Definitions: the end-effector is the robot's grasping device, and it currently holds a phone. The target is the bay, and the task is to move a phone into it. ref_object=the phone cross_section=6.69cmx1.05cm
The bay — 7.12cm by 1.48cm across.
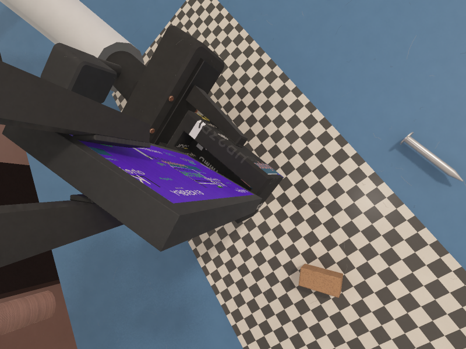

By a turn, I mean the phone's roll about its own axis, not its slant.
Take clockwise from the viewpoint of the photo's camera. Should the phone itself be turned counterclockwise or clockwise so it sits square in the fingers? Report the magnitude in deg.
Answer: 26° counterclockwise
